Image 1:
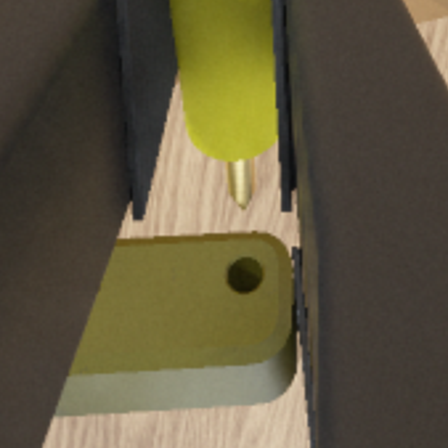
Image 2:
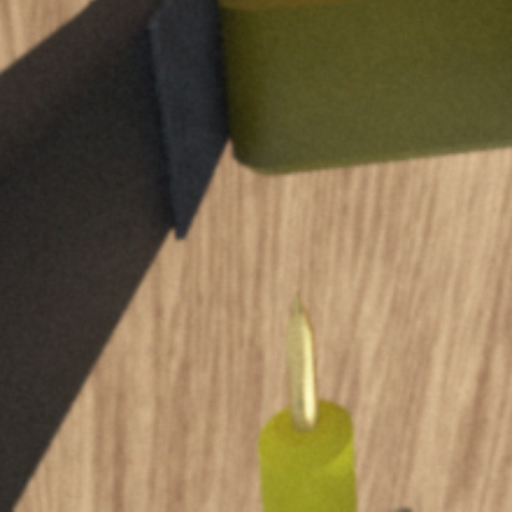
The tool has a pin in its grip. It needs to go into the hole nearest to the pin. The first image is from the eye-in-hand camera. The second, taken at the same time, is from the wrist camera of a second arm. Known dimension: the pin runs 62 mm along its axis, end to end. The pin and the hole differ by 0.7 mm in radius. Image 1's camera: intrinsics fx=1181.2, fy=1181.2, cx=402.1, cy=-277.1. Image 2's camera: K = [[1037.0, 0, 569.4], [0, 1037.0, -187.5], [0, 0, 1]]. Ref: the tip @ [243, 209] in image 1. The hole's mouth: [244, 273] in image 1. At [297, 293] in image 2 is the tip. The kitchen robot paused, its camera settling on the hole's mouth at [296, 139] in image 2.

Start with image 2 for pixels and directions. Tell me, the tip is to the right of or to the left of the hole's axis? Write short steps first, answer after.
Tip at [297, 293], hole at [296, 139]
Gap along the axis ≈ 19.6 mm
Pushed straight in, it lands at [284, 138]
Its miss has a component of 11.2 px left
Scale that way ≈ 8.82 px/mm
Offset = 11.2 / 8.82 = 1.3 mm
Final answer: Left
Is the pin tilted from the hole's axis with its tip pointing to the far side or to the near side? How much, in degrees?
Near side, 7 degrees
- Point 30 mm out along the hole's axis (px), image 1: [225, 178]
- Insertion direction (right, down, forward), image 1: [-0.02, 0.71, 0.71]
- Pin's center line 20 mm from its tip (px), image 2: [305, 432]
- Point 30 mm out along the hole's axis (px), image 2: [314, 374]
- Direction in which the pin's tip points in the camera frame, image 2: [0.01, -0.97, -0.23]
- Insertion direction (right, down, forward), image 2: [-0.04, -0.99, -0.12]
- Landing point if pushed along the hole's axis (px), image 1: [254, 268]
